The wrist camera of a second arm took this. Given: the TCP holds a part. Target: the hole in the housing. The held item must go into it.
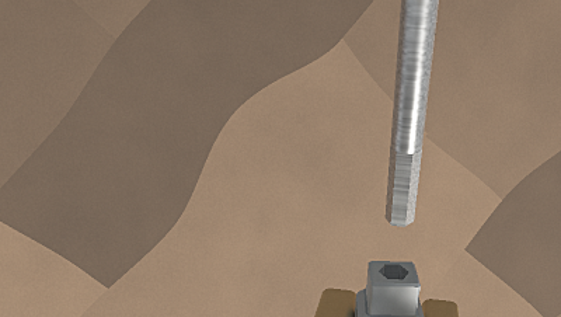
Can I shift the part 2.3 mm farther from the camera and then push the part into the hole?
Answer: No. Turn the part 13 degrees counterclockwise, as seen from its tail end. Then make that move, and push it straight in.
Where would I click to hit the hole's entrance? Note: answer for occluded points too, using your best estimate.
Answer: (393, 271)
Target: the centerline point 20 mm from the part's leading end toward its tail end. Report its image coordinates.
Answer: (414, 57)
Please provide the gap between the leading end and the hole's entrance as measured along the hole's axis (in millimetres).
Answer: 9.6 mm
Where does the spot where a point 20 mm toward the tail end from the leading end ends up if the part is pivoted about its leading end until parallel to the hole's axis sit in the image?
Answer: (419, 56)
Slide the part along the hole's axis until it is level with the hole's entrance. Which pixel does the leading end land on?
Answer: (392, 280)
